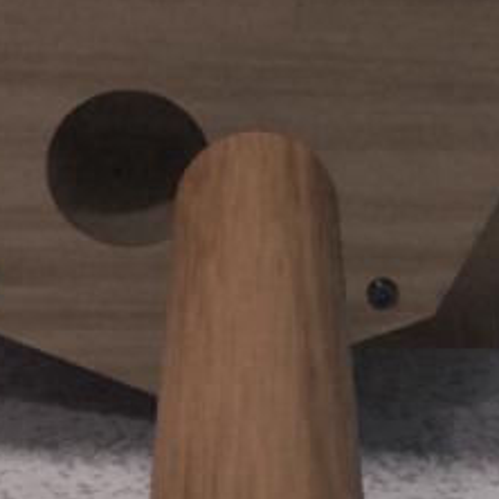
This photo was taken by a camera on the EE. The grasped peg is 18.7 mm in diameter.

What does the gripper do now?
Tilt the grasped peg's tail end 3 degrees right, pivoting on its tip. Move the grasped peg 14.8 mm left and 1.8 mm away from the camera. Then guide it straight in.
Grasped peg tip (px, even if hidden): (256, 204)
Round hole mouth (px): (129, 170)
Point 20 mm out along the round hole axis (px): (128, 237)
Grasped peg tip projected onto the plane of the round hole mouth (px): (250, 151)
